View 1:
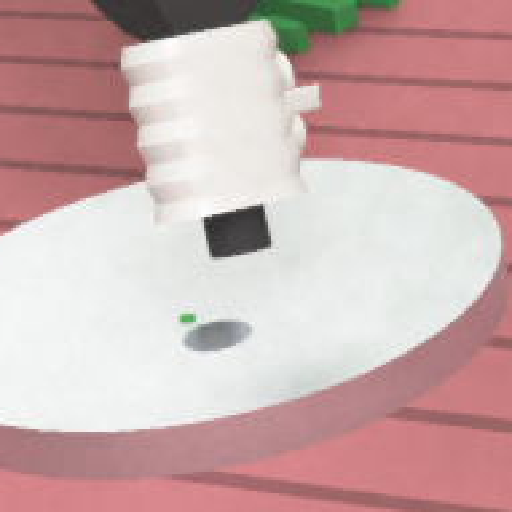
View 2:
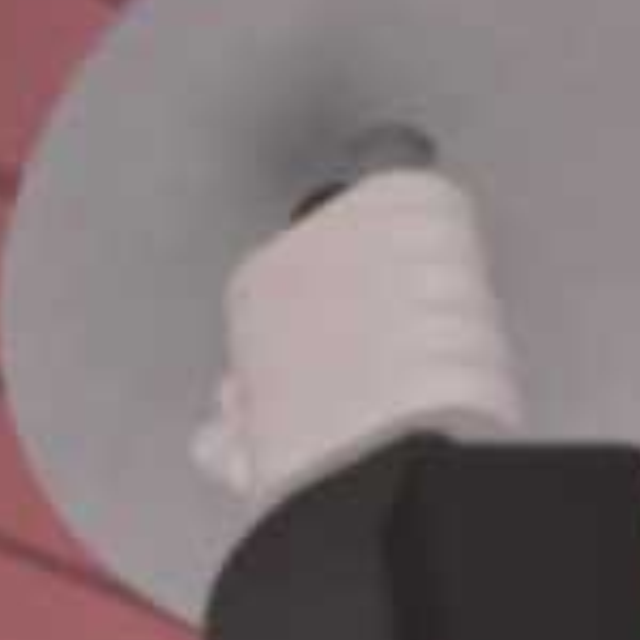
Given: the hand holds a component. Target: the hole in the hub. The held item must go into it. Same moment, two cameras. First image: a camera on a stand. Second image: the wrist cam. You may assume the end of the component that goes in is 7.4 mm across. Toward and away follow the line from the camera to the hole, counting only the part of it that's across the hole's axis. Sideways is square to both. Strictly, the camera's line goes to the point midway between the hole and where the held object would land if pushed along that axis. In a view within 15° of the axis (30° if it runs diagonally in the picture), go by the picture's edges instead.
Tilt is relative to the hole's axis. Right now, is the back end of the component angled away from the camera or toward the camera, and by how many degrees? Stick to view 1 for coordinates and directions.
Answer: Away from the camera, 20 degrees
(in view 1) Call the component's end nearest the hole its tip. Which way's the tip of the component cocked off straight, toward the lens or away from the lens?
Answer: Toward
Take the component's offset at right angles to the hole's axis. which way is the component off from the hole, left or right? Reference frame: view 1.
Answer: right
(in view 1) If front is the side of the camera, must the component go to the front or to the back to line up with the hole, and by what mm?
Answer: To the back, 1 mm.
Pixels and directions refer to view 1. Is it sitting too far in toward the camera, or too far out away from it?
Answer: Too far in toward the camera
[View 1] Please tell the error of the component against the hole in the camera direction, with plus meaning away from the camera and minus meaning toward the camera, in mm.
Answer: -1 mm
